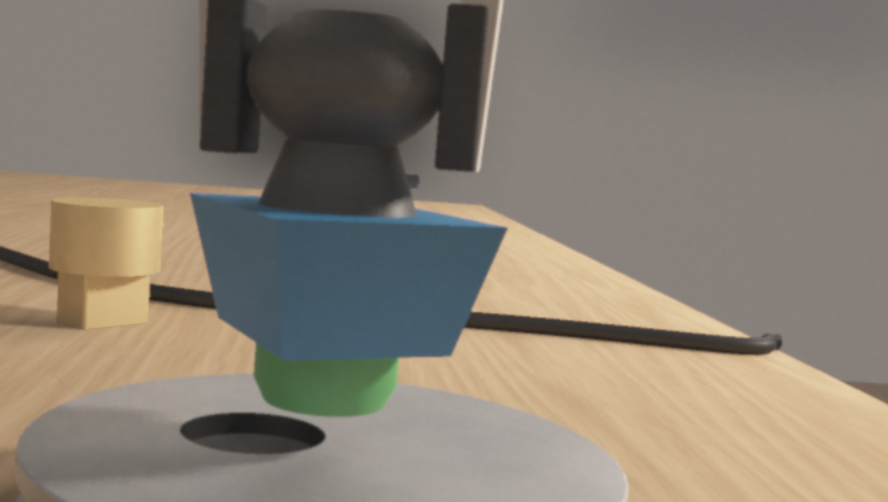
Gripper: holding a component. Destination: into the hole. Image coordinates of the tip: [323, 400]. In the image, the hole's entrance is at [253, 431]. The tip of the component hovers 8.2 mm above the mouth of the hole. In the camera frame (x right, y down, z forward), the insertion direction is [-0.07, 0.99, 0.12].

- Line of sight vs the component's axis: 76°
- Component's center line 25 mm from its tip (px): [333, 267]
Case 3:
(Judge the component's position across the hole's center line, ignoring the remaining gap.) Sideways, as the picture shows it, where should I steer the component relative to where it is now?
Further left
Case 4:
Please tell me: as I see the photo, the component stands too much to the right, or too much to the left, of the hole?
Too much to the right
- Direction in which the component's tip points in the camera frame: [-0.07, 0.99, 0.12]
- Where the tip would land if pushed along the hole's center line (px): [320, 443]
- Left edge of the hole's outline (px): [180, 427]
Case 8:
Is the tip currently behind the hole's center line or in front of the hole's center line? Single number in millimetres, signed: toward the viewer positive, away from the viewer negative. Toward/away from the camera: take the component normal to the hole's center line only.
5
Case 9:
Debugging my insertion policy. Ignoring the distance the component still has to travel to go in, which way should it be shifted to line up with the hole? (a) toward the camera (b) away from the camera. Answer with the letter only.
b
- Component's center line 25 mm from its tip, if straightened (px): [333, 267]
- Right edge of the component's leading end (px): [384, 404]
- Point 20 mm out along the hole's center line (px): [259, 329]
